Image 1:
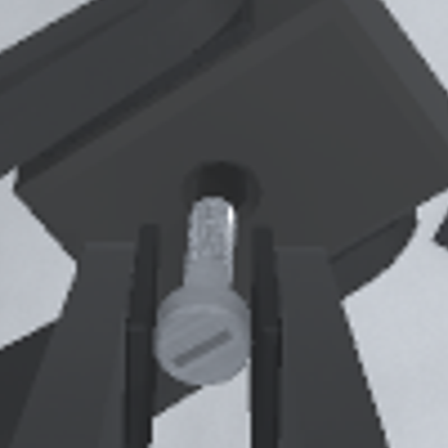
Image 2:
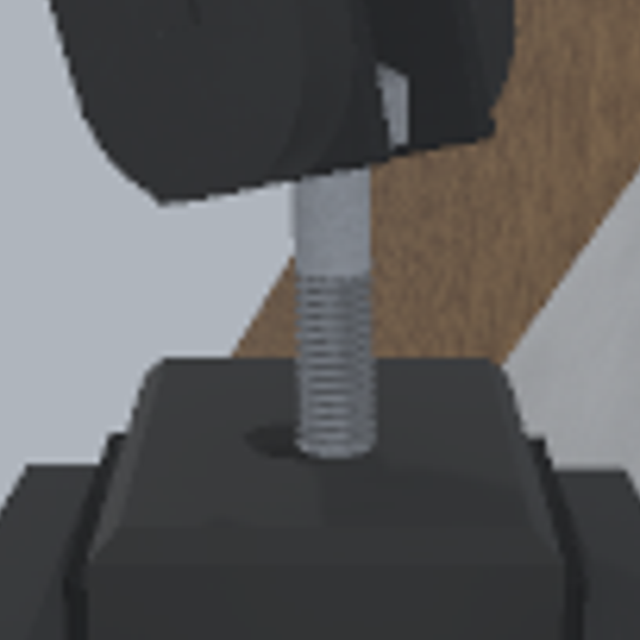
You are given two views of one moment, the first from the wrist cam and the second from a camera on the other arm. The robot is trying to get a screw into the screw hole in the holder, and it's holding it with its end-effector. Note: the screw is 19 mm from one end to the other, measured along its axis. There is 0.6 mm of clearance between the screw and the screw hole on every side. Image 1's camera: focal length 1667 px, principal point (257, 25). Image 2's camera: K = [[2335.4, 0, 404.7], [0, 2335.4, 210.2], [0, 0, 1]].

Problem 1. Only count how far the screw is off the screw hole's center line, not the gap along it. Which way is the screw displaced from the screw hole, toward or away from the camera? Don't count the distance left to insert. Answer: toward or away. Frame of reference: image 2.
toward

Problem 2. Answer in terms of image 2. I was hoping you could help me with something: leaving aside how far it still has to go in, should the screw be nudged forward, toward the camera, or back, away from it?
back

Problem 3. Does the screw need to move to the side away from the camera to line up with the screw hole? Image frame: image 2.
Yes

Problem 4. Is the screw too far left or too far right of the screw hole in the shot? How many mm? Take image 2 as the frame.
Right, 1.4 mm

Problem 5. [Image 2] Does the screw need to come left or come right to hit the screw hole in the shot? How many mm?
Left, 1.4 mm

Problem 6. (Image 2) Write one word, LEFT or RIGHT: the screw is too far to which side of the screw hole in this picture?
RIGHT
